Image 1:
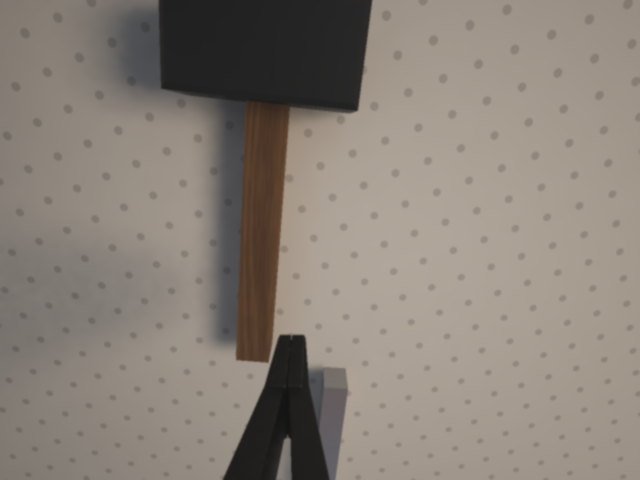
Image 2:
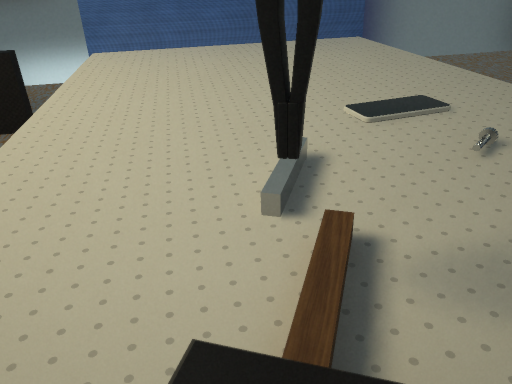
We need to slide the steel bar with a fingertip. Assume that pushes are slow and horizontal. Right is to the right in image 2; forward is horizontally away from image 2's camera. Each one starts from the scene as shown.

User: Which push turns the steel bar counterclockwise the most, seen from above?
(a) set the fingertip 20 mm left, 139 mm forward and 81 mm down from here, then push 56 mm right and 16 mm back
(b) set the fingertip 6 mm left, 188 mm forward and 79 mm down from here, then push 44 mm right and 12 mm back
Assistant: (a)
